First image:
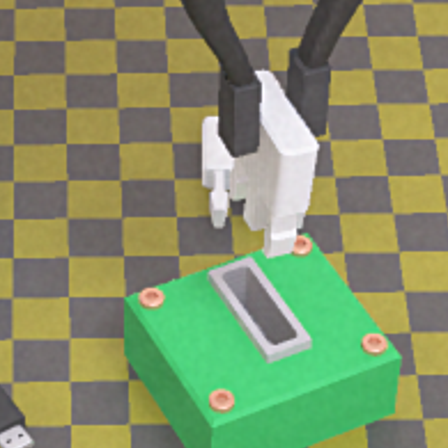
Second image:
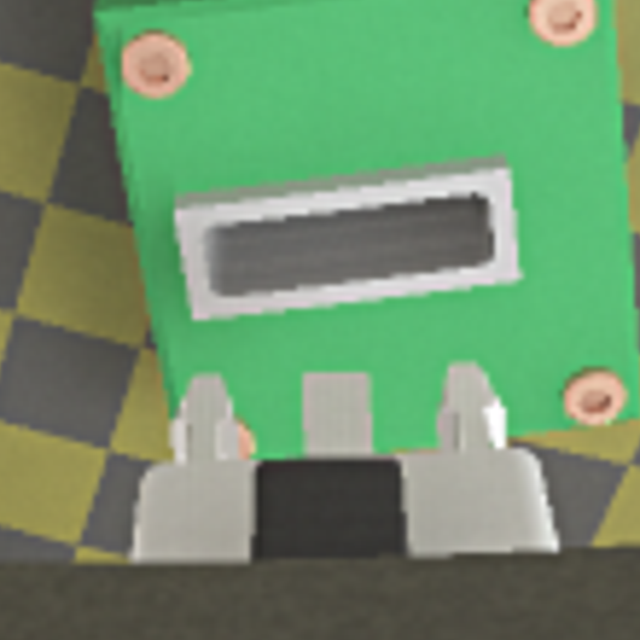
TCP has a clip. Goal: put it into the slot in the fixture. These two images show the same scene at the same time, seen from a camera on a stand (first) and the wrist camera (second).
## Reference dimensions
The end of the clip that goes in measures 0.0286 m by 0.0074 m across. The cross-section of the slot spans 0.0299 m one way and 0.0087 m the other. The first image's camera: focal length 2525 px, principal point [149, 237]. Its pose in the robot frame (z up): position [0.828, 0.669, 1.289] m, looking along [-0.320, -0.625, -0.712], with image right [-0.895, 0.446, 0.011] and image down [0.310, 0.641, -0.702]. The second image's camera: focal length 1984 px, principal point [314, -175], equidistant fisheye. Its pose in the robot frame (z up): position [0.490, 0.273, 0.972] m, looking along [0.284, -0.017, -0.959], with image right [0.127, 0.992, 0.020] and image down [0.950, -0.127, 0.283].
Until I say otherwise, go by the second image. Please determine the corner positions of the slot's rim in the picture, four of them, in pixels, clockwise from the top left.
[198, 226], [489, 190], [496, 264], [211, 299]
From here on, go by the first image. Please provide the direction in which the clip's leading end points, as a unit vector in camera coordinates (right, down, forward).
[-0.07, 0.72, 0.69]
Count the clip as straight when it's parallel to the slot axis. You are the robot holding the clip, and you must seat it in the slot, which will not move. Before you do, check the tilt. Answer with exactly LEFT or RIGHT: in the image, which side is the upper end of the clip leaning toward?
RIGHT
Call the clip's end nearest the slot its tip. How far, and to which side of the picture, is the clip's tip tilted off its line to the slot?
3° to the left
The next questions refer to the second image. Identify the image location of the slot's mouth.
[348, 246]
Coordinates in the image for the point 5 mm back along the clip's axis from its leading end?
[338, 433]
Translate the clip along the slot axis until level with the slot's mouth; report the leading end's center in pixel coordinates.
[328, 248]
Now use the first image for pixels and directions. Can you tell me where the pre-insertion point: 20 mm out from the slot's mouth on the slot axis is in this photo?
[262, 253]
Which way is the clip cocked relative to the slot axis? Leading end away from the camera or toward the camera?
Toward
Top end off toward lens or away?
away
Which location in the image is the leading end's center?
[260, 222]
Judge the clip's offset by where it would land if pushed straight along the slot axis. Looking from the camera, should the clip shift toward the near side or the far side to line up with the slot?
Near side
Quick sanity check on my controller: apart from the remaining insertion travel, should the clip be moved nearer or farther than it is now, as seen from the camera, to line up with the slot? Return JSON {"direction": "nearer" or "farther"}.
{"direction": "nearer"}
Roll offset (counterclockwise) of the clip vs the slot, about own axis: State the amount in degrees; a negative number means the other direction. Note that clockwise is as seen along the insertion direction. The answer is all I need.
-5
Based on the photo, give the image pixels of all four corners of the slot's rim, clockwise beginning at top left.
[219, 274], [247, 264], [300, 336], [271, 347]
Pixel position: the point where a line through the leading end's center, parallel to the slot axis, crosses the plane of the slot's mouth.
[255, 299]
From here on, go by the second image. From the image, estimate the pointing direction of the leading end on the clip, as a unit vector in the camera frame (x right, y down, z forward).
[-0.01, -0.22, 0.98]
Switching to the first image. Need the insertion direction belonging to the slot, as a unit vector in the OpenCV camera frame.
[-0.01, 0.70, 0.71]
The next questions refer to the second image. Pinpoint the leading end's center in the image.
[336, 405]
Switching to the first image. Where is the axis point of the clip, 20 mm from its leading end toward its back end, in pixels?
[268, 166]
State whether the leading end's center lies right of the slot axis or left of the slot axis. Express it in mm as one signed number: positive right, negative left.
-1.1
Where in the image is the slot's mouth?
[259, 305]
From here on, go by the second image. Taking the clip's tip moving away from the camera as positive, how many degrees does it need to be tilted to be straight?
-4°
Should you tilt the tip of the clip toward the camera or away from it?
toward
